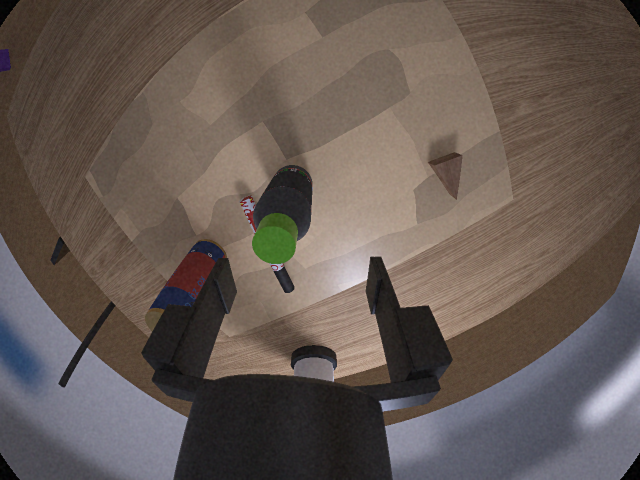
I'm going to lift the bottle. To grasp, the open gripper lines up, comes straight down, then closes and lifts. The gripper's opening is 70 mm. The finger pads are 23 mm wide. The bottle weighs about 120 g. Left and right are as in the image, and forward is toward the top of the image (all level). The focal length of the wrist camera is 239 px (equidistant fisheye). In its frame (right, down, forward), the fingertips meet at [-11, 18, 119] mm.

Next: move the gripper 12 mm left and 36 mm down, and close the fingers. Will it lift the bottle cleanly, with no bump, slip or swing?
Yes.
